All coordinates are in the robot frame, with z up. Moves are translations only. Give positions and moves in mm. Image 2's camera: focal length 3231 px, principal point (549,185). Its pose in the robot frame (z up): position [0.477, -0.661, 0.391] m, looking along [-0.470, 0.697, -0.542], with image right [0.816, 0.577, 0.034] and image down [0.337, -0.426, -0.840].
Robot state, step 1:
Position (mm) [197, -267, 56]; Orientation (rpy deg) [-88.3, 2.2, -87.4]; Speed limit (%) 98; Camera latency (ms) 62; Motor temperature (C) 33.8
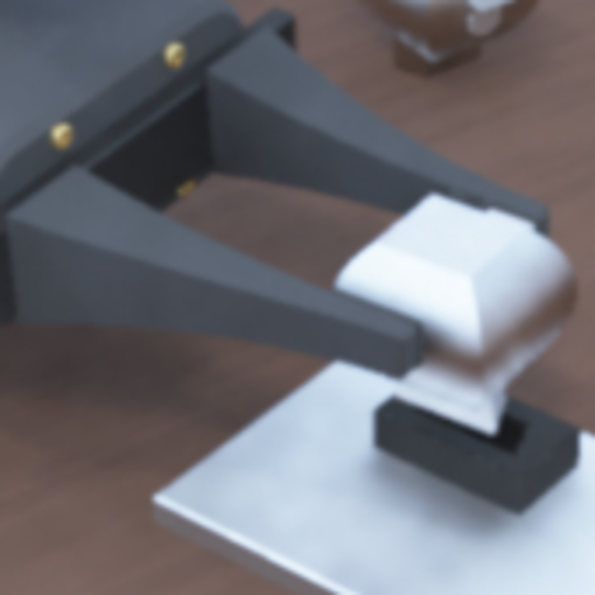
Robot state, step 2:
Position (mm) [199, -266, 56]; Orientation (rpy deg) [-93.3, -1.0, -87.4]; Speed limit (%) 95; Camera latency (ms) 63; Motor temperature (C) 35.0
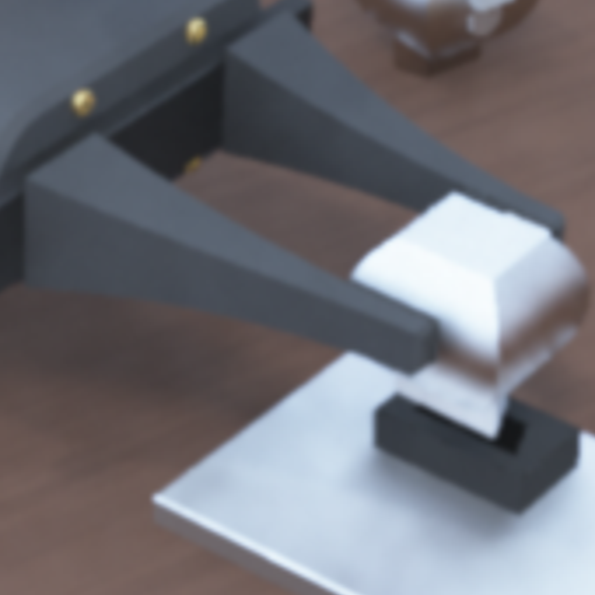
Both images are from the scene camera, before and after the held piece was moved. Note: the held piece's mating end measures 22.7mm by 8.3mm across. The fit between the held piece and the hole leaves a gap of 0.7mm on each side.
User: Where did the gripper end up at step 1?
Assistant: [197, -267, 56]
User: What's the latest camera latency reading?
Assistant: 63 ms
